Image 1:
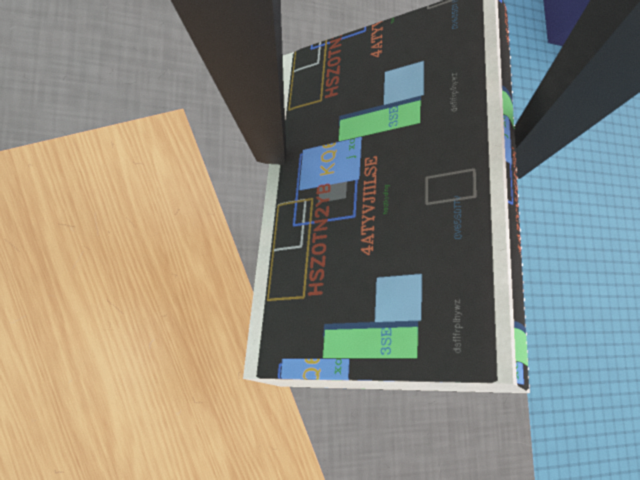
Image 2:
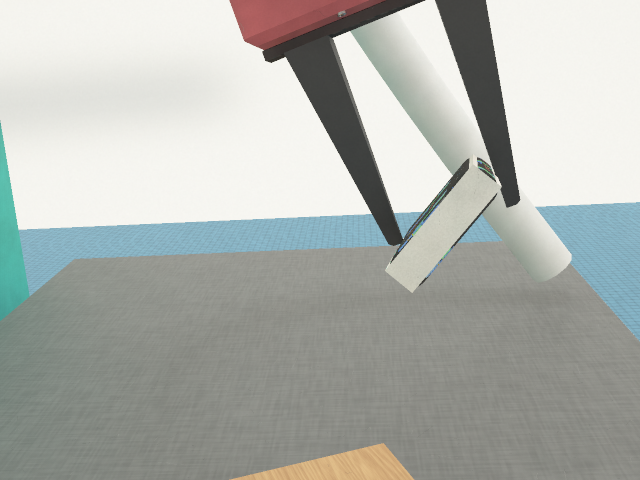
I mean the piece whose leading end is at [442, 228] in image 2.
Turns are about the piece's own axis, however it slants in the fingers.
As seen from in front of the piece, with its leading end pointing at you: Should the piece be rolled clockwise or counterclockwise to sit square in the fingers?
Clockwise
